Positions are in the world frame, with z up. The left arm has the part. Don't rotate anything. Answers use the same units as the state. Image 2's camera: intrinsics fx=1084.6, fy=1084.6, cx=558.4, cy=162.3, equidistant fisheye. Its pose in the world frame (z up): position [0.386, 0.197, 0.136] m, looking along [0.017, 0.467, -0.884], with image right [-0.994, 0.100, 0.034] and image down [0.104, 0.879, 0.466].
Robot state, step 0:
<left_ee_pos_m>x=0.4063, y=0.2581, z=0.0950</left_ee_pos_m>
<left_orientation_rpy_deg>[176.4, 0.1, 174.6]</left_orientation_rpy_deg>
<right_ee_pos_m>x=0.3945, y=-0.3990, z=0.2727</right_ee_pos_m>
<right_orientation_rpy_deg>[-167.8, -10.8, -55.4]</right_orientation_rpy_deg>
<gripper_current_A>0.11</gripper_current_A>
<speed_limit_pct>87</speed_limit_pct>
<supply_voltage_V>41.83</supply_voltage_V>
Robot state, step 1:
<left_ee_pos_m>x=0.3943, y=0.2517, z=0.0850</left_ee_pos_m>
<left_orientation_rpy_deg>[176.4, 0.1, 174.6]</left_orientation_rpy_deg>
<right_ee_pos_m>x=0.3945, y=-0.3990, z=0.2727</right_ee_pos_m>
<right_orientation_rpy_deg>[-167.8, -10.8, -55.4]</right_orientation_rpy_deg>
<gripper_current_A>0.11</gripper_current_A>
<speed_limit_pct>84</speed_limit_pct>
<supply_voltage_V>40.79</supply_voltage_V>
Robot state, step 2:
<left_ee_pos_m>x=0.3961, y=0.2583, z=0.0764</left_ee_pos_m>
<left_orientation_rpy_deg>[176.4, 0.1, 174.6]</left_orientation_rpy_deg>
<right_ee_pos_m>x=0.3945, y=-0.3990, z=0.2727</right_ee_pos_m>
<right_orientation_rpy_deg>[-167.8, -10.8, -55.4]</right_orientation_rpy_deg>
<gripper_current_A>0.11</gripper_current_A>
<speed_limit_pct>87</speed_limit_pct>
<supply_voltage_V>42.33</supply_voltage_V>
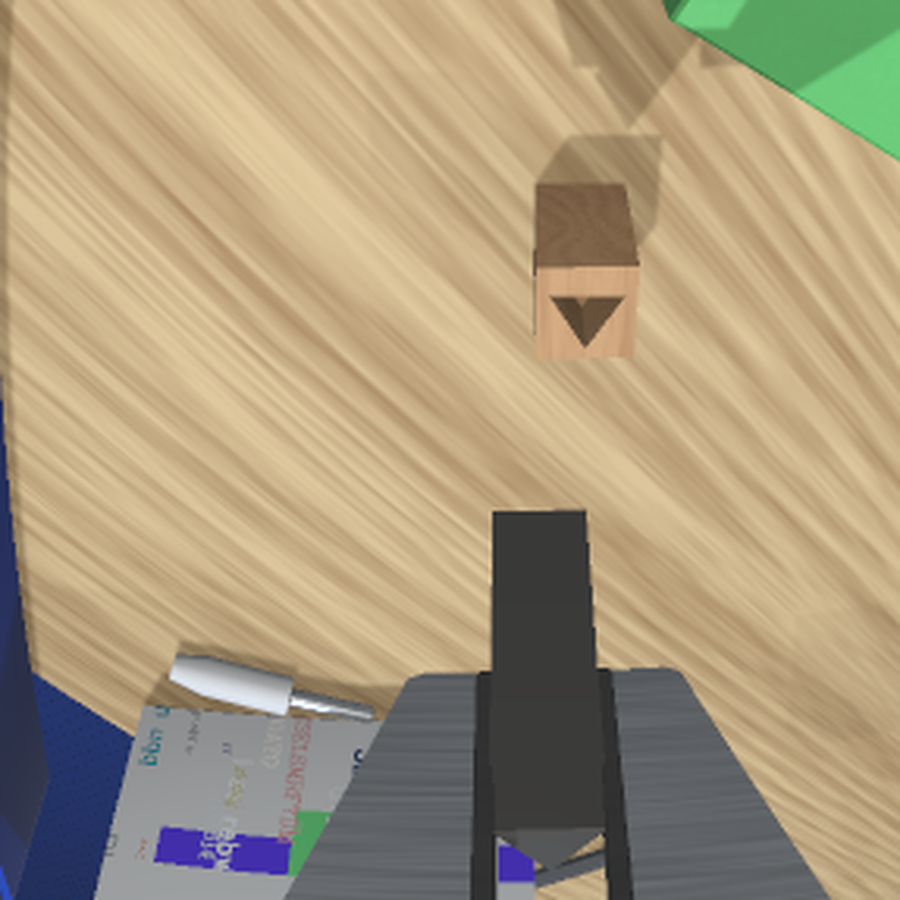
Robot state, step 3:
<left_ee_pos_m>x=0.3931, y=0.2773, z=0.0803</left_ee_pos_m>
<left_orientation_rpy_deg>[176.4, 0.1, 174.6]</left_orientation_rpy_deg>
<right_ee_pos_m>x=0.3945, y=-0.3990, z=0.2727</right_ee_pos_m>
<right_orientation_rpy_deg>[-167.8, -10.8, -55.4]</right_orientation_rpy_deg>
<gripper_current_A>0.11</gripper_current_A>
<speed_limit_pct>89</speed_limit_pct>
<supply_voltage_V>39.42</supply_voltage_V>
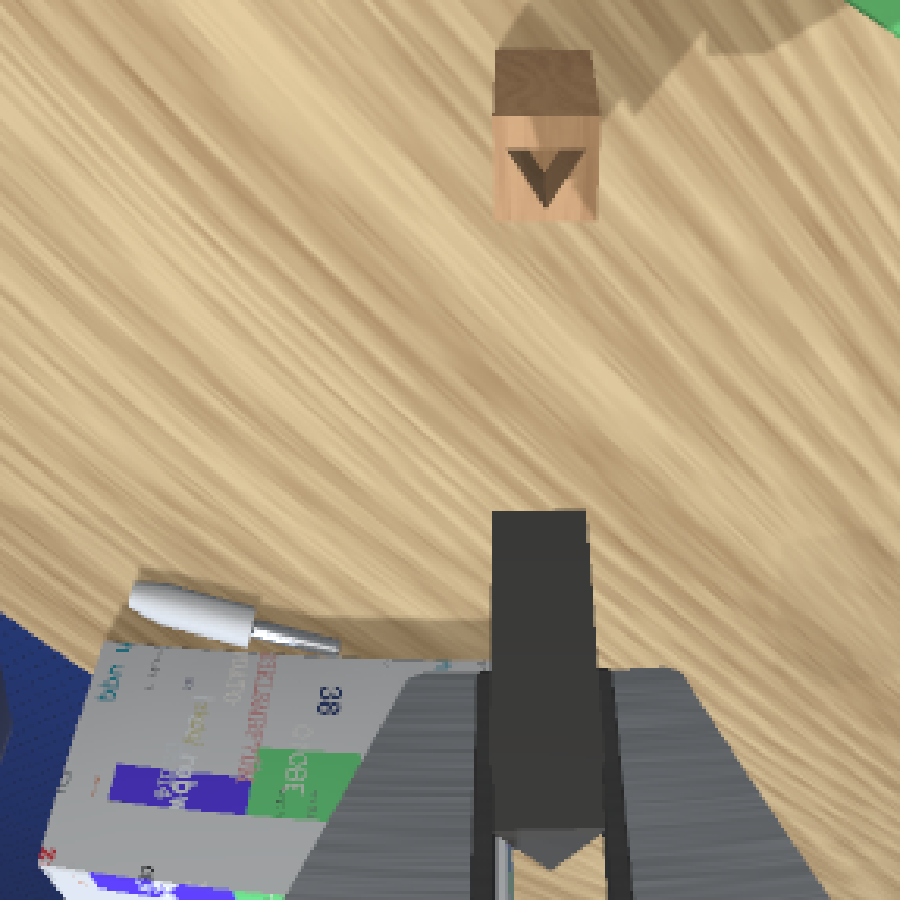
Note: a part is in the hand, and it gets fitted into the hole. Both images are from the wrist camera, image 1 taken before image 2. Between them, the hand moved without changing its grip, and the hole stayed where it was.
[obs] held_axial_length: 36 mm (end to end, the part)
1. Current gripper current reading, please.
0.11 A
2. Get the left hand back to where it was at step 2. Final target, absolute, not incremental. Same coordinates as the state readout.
x=0.3961, y=0.2583, z=0.0764
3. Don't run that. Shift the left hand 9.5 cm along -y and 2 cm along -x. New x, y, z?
x=0.3731, y=0.1823, z=0.0803
